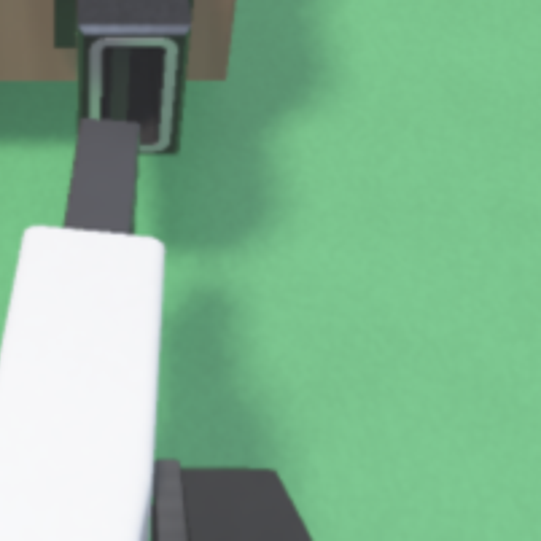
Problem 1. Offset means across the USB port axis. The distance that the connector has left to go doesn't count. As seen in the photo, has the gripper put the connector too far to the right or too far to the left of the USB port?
It has put it too far to the left.
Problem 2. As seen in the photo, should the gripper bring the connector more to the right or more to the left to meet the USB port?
It should bring it more to the right.
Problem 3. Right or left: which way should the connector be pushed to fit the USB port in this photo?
It should be pushed to the right.
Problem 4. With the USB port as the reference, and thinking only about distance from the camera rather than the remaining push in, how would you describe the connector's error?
Further from the camera than the target
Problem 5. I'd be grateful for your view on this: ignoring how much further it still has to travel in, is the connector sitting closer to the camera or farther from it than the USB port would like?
farther
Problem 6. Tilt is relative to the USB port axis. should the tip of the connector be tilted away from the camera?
no
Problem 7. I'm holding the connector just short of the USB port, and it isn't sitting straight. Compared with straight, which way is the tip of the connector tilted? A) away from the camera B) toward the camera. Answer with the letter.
A
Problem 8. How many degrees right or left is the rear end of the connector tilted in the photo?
6° left.
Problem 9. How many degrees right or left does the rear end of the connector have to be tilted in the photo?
6° right.
